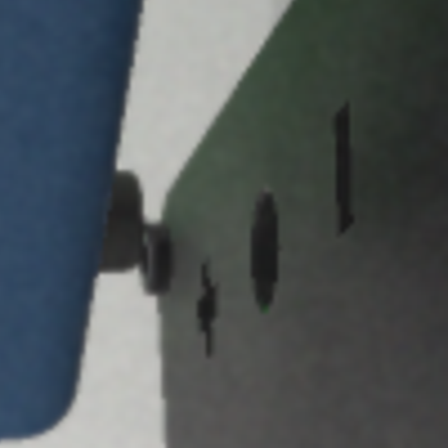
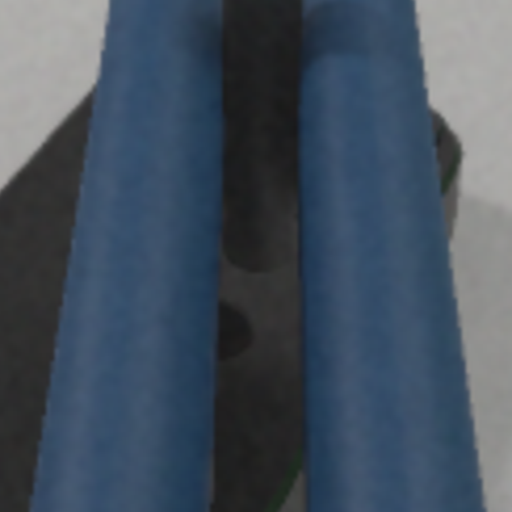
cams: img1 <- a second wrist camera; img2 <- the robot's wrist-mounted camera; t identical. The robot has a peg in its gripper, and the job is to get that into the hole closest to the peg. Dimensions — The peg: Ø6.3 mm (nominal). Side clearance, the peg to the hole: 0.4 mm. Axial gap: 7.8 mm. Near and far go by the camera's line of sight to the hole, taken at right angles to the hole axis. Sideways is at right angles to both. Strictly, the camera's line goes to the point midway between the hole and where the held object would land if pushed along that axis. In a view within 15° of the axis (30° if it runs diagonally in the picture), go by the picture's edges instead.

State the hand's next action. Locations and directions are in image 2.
Move the peg 4 mm left and 1 mm closer to the camera. Then push it straight in.
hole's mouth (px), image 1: [264, 250]
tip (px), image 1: [137, 221]
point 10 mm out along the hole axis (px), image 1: [113, 261]
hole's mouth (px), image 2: [212, 329]
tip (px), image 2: [259, 251]
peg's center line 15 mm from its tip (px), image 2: [261, 109]
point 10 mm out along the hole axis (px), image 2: [211, 242]
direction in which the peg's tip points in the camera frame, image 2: [-0.01, 0.82, 0.57]
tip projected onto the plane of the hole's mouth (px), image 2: [258, 317]
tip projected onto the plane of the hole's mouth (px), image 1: [251, 213]

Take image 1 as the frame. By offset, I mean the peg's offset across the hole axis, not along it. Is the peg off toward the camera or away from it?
away

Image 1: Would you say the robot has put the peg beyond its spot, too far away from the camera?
Yes
